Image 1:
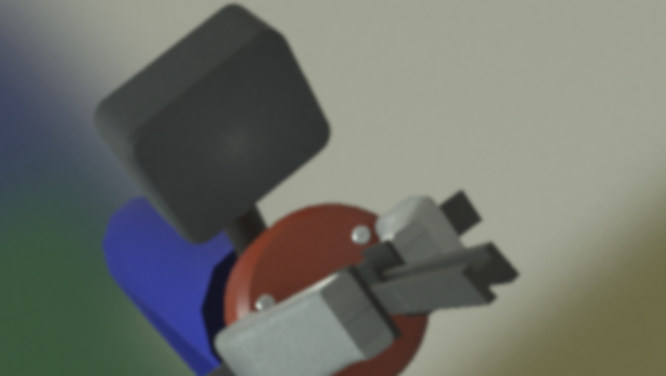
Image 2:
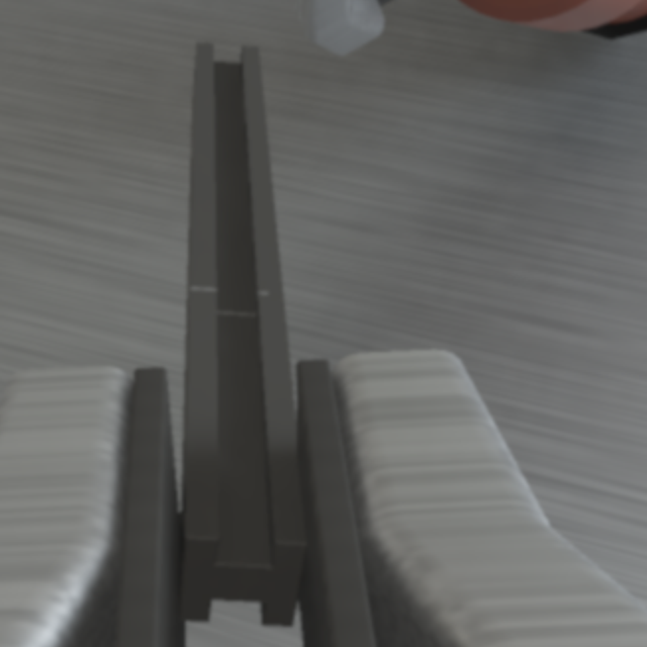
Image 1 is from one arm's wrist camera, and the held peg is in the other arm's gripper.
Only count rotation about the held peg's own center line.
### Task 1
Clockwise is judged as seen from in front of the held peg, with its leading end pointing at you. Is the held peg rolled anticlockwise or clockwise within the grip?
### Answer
Anticlockwise
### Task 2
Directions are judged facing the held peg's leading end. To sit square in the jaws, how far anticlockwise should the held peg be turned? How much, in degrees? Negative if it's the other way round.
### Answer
-7
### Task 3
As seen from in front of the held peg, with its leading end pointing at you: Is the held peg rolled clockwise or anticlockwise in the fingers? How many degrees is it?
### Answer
Anticlockwise, 7 degrees
